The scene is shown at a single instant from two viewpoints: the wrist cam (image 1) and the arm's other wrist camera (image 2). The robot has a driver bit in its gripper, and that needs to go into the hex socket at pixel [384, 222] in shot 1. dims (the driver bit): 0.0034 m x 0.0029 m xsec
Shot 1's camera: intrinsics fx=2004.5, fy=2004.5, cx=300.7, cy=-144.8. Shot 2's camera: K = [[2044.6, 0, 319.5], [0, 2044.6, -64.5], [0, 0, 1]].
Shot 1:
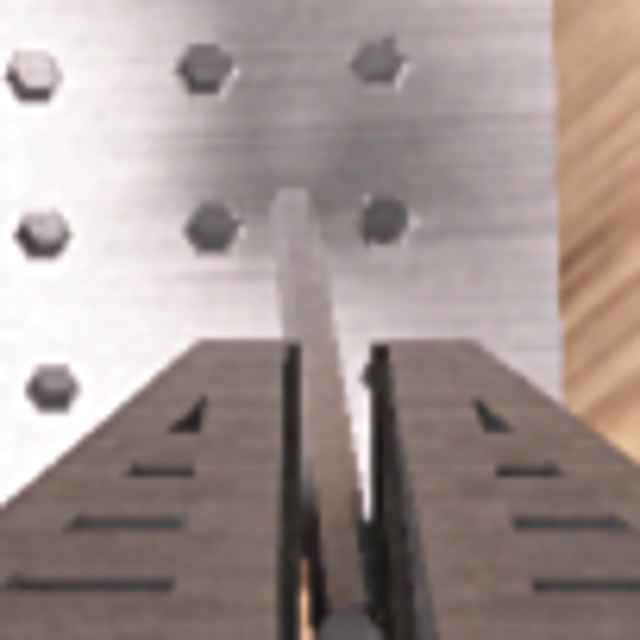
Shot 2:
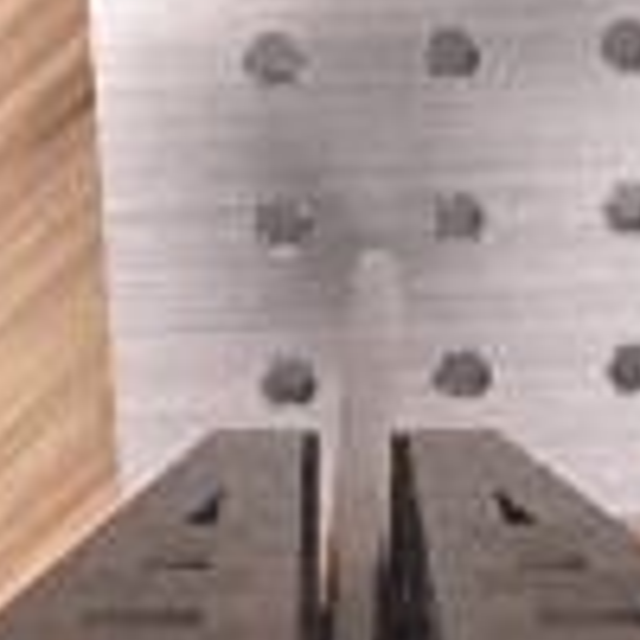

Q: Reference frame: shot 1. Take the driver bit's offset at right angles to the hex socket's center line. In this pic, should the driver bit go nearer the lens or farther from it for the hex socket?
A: Farther
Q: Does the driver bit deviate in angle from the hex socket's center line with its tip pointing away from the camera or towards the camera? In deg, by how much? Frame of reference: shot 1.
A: 0°
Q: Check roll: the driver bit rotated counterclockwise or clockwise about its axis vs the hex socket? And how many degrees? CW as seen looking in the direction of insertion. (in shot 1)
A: Can't tell exactly from this view: somewhere between 15° clockwise and 19° counterclockwise. I'd look again from closer, or from another side.
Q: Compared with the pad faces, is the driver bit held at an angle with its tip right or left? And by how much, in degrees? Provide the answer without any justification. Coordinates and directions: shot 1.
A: 3° left
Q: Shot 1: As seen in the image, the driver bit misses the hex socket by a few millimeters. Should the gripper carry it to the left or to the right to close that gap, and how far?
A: To the right, 6.8 mm
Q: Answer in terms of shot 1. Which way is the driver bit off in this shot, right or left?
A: It's off to the left.
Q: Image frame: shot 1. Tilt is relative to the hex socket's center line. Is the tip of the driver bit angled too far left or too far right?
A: Too far left
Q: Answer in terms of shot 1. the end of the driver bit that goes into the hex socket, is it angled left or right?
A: left
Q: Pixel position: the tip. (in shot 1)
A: (292, 205)
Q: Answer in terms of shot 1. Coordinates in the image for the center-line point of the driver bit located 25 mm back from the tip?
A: (309, 335)
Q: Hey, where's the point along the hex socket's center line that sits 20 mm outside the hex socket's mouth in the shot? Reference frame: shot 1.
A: (397, 322)
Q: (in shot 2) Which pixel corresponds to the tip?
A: (376, 267)
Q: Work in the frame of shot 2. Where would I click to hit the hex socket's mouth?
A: (281, 225)
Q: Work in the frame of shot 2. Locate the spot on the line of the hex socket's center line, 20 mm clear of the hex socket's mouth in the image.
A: (275, 315)
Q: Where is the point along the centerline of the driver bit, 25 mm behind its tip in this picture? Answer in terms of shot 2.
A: (369, 396)
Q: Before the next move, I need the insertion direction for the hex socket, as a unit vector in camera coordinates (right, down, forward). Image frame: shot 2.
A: [0.00, -0.15, 0.99]
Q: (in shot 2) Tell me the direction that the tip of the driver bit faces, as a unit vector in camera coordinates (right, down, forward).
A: [0.05, -0.15, 0.99]
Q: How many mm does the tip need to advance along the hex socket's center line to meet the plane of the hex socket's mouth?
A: 2.9 mm
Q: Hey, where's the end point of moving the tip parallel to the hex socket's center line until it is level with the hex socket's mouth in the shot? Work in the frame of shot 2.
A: (375, 254)
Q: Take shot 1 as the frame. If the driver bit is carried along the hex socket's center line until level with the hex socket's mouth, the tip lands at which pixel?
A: (292, 193)
